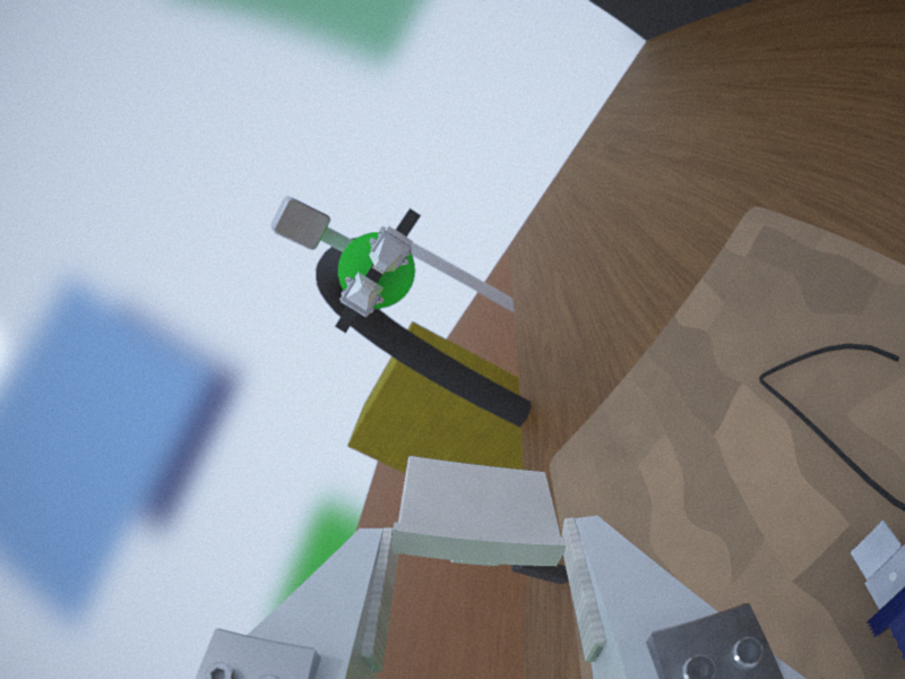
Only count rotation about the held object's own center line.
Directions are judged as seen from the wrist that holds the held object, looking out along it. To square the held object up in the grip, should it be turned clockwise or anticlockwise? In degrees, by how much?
13.4 degrees anticlockwise
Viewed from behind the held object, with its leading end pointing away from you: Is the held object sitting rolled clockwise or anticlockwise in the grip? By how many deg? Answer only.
13.4 degrees clockwise
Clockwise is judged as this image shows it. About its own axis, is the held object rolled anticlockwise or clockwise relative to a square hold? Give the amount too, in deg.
13.4 degrees clockwise
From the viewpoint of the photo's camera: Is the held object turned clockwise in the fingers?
yes
